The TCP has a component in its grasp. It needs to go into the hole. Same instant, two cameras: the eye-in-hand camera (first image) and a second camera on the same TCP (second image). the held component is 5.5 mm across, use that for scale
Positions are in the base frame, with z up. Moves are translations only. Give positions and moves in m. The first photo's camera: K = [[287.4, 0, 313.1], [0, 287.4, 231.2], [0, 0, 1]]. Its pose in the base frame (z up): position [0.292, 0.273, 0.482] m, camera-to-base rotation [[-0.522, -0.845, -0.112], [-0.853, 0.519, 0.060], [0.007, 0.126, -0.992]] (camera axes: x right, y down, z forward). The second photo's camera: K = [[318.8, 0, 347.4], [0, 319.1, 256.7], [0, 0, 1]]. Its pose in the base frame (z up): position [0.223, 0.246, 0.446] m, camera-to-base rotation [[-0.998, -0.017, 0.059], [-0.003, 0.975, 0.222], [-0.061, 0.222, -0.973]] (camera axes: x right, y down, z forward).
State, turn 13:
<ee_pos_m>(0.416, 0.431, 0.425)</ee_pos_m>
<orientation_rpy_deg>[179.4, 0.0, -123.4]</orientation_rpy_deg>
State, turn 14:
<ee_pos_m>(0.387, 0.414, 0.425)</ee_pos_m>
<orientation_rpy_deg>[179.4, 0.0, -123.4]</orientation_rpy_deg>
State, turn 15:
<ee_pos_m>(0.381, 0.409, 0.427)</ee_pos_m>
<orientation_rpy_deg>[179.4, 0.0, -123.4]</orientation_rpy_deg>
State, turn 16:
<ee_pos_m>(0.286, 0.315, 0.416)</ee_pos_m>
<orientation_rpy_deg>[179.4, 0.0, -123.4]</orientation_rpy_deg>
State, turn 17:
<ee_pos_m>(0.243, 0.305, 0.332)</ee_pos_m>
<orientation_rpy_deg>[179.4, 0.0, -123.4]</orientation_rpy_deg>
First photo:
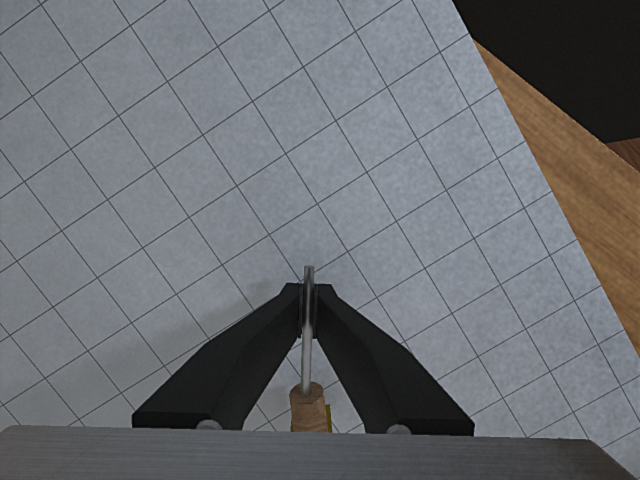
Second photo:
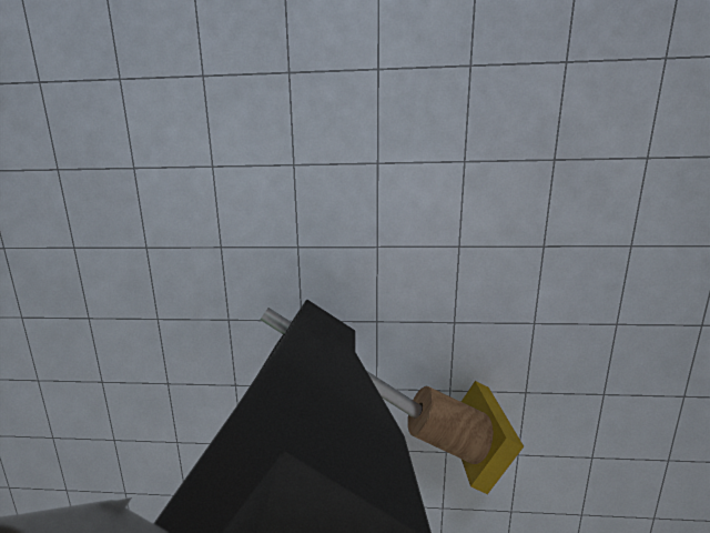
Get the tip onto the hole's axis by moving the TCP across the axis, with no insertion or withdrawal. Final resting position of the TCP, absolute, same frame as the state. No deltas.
(0.243, 0.304, 0.331)
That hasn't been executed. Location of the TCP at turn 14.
(0.387, 0.414, 0.425)
